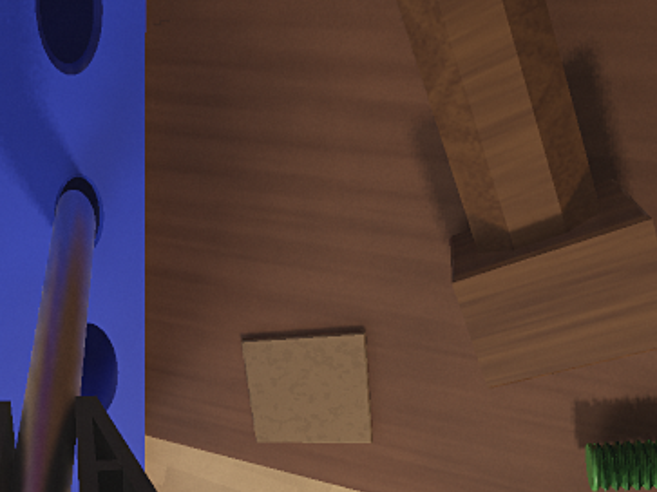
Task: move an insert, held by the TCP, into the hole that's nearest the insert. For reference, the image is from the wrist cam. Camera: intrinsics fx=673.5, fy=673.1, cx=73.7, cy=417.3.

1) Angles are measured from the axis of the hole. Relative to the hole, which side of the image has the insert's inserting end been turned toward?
Right
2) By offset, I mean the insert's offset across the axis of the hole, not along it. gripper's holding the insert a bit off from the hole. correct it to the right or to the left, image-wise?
to the right
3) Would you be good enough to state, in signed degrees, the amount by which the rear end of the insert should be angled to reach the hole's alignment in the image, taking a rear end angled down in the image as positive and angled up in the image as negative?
-17°
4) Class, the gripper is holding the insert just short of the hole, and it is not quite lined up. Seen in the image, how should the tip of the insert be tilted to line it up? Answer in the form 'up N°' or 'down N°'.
down 17°
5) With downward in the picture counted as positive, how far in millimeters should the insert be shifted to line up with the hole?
-1 mm
